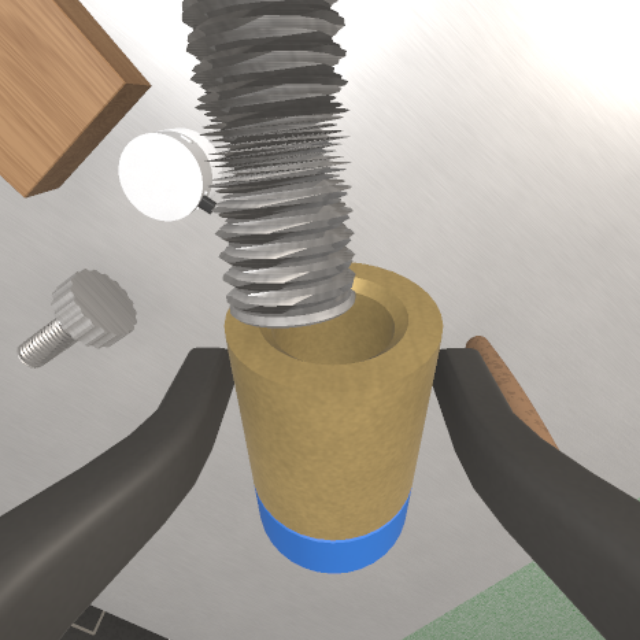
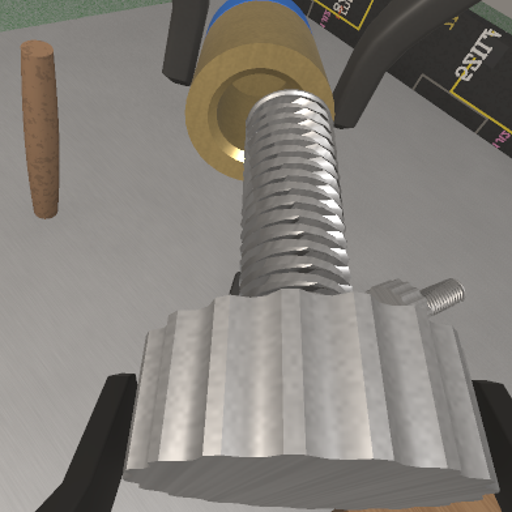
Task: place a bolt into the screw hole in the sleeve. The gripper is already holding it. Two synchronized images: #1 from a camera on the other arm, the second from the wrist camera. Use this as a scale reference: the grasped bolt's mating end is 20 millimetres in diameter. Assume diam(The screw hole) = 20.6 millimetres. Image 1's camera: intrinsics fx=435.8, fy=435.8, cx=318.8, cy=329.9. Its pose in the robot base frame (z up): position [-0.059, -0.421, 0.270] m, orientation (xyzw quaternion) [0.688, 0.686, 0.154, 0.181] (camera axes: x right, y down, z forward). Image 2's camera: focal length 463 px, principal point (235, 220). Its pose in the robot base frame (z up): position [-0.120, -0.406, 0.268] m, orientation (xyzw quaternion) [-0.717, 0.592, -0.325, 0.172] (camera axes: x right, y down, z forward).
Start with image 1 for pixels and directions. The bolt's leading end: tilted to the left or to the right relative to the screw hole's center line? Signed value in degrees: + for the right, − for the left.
3

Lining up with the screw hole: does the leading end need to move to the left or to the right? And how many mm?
6 mm right

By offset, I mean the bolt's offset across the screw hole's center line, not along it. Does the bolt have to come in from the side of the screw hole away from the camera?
No

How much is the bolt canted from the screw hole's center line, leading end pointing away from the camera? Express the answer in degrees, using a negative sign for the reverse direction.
-16

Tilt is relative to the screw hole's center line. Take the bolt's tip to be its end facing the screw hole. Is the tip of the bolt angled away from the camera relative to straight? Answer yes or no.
no
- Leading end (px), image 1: (293, 305)
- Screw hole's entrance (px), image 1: (332, 314)
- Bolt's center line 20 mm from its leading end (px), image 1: (279, 168)
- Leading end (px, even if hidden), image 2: (288, 122)
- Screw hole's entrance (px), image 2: (259, 119)
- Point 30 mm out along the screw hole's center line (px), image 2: (260, 189)
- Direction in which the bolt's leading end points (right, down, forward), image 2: [0.05, -0.80, 0.60]
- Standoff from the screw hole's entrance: 4 mm
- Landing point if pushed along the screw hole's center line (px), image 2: (287, 115)
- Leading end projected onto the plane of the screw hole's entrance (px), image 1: (294, 324)

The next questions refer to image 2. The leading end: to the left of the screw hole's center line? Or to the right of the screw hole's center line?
Right
